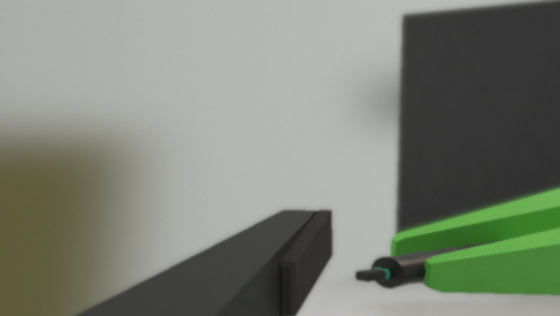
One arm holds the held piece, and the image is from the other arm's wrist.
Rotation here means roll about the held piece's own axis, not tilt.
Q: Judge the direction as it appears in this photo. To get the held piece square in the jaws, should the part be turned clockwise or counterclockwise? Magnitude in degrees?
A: 11° clockwise
